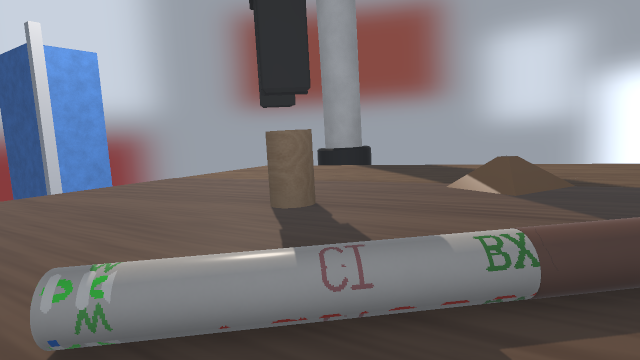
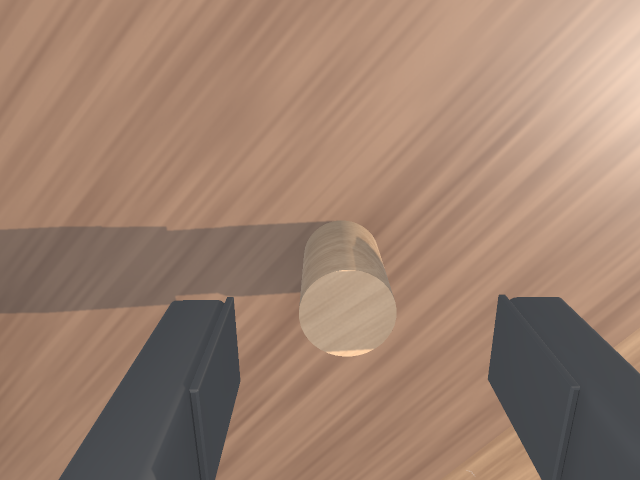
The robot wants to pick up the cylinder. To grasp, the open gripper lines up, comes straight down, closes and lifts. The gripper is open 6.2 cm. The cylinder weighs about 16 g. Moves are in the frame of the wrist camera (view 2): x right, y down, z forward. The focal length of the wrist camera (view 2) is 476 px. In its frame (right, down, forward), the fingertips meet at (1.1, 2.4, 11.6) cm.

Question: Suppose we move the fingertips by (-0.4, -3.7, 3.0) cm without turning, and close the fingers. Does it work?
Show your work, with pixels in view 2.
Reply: Open fingertips: (241, 197) and (444, 195)
Their height above the table: 2.2 cm
Way in: clear.
Between the pads: nothing. They close 0.3 cm to the side of it.
Answer: No
